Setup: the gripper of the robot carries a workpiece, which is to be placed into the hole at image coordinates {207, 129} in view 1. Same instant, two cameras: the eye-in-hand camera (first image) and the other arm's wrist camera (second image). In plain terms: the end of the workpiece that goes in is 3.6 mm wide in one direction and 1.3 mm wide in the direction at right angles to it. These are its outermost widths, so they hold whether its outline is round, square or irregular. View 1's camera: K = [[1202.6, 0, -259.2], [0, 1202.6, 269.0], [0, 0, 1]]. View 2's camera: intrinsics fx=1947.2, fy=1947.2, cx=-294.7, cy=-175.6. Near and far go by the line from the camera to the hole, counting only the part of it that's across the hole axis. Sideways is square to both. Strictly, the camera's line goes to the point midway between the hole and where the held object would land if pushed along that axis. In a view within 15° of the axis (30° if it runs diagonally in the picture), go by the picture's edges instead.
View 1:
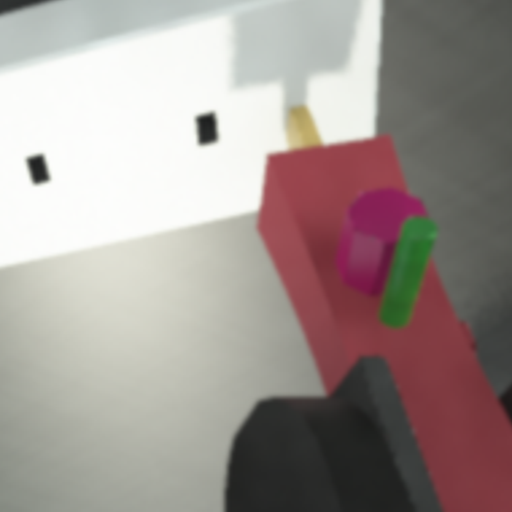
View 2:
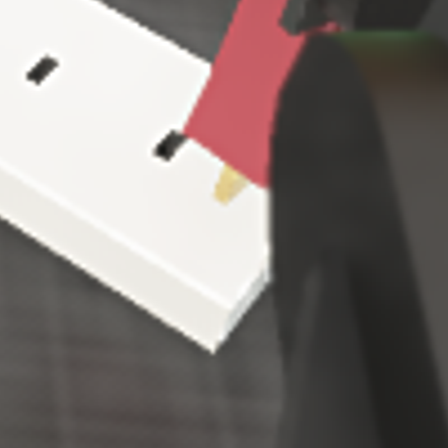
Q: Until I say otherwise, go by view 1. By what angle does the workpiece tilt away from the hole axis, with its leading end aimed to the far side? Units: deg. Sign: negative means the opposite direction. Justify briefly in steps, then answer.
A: If it were straight, the workpiece would be seen about 51° from end-on
It's seen about 49° from end-on
Its back end leans 51 - 49 = 2° to the near side, so its leading end points to the far side
Answer: +2
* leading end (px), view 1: [296, 122]
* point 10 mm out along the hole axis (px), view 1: [240, 233]
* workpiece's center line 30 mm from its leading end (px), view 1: [437, 482]
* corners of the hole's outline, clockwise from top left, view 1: [193, 115], [216, 109], [220, 142], [197, 148]
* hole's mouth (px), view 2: [169, 145]
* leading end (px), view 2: [229, 191]
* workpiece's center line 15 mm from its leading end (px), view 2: [282, 57]
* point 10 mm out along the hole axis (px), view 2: [199, 59]
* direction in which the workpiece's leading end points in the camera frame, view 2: [-0.12, 0.80, 0.58]
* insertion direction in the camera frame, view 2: [-0.09, 0.79, 0.61]
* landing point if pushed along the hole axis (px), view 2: [228, 193]
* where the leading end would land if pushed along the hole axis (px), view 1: [295, 120]
